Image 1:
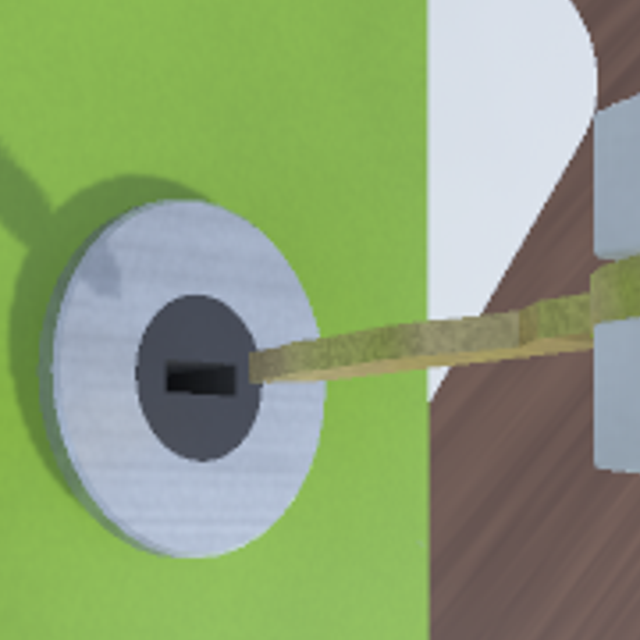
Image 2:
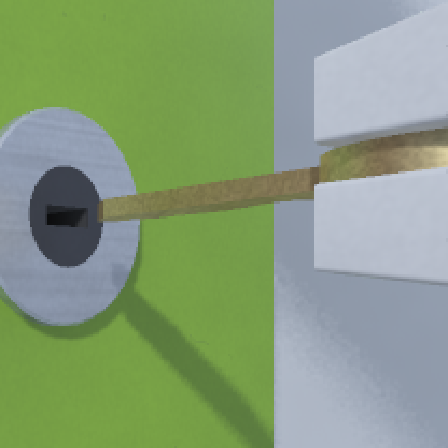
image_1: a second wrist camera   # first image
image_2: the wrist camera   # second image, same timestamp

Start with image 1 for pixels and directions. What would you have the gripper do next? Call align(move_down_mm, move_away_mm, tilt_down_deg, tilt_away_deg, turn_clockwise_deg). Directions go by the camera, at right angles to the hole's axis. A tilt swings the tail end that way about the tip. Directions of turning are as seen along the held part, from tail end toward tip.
align(0.1, 0.0, 0, 0, 0)

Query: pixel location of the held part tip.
(258, 367)

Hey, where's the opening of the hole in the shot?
(200, 378)

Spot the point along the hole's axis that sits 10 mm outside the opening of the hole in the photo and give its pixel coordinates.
(301, 363)

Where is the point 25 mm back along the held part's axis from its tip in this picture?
(587, 322)

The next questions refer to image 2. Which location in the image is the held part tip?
(104, 212)

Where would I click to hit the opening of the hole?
(67, 216)

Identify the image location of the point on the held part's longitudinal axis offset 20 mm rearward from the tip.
(262, 191)

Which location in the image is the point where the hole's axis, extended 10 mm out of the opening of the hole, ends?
(131, 208)

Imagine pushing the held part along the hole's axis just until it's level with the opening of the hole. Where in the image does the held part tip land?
(67, 217)

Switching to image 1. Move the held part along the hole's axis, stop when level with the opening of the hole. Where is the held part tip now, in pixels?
(200, 376)
